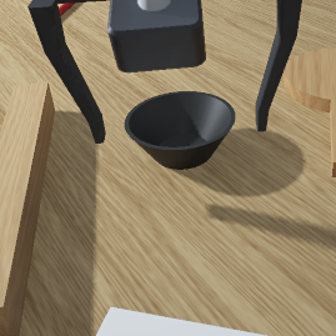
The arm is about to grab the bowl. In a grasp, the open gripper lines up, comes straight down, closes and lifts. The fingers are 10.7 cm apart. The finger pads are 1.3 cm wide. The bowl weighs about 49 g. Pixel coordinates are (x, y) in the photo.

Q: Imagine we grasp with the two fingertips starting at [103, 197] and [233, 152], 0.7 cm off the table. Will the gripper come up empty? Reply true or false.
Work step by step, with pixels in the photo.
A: Way in: a finger hits the bowl at [230, 123].
Answer: true
